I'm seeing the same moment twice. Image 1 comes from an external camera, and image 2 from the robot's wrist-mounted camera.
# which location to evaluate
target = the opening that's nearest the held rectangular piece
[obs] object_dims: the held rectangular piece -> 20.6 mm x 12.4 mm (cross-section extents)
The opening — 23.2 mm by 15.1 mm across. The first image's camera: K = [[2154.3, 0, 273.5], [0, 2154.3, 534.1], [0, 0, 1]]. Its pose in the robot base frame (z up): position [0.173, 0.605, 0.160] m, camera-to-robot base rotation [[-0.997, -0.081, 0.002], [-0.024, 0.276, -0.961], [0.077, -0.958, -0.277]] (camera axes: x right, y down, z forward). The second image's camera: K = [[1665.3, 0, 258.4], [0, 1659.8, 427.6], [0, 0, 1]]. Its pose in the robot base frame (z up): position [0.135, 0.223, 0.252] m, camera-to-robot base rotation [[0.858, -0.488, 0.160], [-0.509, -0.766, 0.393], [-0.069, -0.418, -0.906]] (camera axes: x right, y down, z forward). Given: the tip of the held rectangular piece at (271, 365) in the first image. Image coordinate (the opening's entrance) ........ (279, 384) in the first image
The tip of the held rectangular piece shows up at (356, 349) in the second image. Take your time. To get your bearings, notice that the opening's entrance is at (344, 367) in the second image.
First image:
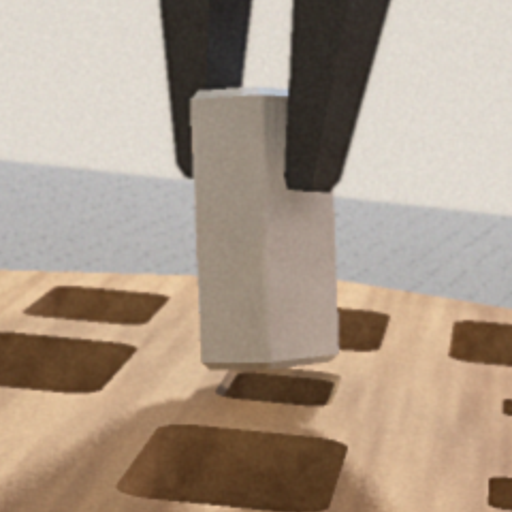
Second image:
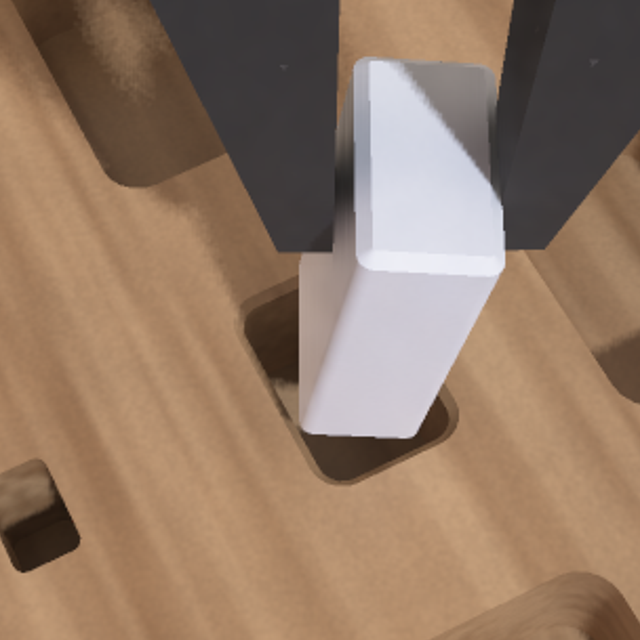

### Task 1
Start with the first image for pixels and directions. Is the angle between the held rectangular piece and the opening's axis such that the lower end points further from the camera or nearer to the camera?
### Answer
Nearer
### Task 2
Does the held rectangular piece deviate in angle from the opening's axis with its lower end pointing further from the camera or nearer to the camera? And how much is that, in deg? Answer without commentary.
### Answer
8.1° nearer
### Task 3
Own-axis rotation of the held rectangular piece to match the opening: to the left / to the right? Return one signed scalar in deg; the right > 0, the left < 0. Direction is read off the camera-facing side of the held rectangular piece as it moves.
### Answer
26.3
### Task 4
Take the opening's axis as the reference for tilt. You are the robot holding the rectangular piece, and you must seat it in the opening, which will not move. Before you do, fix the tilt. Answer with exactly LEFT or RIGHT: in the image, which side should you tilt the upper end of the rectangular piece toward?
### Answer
RIGHT
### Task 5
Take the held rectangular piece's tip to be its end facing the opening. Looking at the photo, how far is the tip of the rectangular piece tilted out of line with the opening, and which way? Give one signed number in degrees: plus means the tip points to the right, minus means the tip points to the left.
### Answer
6.5°
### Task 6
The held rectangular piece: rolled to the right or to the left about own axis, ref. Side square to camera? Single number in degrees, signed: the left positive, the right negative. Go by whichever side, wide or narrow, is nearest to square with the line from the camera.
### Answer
32.5
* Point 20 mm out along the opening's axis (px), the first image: (290, 250)
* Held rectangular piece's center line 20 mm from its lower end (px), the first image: (266, 229)
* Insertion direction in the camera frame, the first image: [-0.08, 0.96, 0.28]
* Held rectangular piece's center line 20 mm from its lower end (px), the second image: (389, 264)
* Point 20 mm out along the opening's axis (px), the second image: (339, 273)
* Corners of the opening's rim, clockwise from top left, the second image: (234, 312), (357, 256), (459, 424), (330, 486)
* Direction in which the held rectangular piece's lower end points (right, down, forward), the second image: [-0.10, 0.36, 0.93]
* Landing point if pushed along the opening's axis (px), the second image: (356, 361)
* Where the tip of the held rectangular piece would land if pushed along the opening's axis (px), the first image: (269, 383)
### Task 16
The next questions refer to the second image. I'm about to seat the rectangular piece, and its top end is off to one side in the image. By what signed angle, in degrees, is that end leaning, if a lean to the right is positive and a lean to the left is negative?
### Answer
9.7°
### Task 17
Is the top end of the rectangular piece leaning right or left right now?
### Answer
Right
